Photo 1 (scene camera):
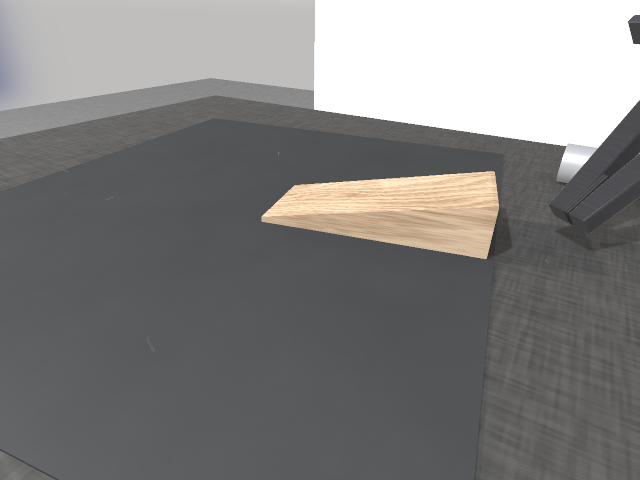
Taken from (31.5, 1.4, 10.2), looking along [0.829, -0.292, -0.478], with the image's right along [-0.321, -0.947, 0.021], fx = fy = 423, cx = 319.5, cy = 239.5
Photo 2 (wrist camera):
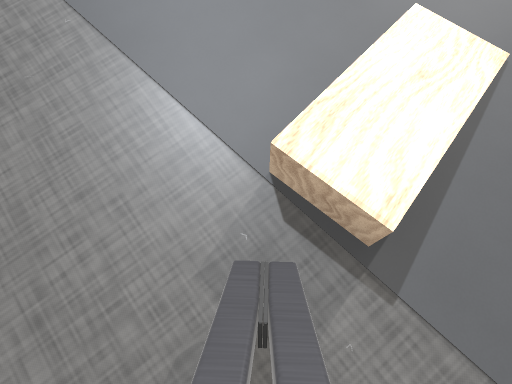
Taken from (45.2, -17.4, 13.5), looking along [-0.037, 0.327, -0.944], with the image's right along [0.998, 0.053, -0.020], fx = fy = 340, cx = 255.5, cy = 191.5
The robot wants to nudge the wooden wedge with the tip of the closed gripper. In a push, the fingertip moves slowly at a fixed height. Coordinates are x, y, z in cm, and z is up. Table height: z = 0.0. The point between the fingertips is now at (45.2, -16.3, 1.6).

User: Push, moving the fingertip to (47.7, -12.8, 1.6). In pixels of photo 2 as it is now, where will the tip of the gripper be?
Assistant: (336, 182)

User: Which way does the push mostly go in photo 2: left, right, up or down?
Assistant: up

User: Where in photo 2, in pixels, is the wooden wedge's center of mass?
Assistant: (381, 125)

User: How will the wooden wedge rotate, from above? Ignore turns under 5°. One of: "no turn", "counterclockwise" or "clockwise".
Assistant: no turn
